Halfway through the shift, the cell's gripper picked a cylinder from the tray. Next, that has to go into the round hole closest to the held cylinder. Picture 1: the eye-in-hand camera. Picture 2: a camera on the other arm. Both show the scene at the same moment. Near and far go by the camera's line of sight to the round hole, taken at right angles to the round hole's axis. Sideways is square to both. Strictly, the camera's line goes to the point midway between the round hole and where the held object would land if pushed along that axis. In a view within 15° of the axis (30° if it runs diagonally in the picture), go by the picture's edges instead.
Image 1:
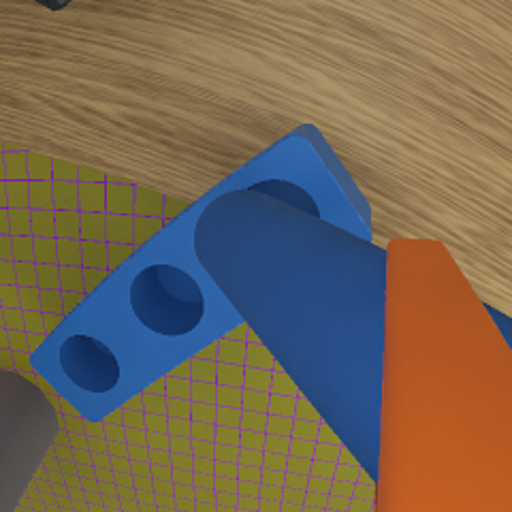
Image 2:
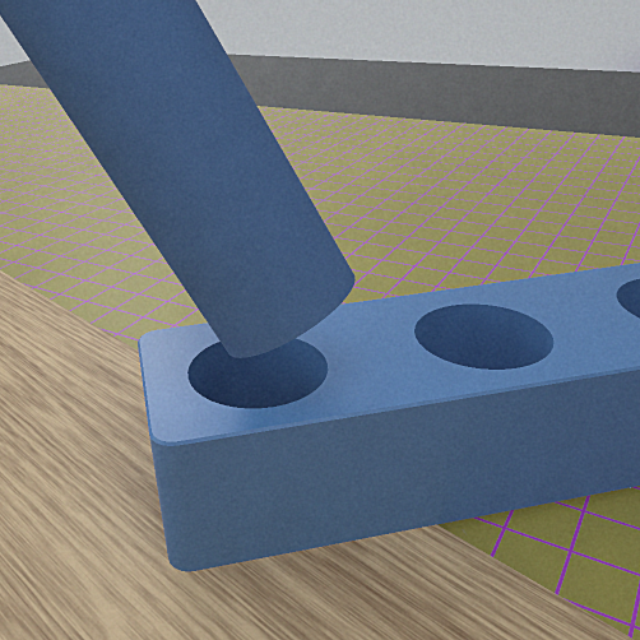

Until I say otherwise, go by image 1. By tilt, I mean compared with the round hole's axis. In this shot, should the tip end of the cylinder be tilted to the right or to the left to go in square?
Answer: It should be tilted to the right.
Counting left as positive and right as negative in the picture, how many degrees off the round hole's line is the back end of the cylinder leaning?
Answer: -22°
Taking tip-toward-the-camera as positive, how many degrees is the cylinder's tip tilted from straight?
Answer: -20 degrees
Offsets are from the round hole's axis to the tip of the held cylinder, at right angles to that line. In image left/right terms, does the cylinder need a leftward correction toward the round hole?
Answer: No
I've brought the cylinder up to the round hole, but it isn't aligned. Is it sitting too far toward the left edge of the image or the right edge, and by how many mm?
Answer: The left edge, 7.3 mm
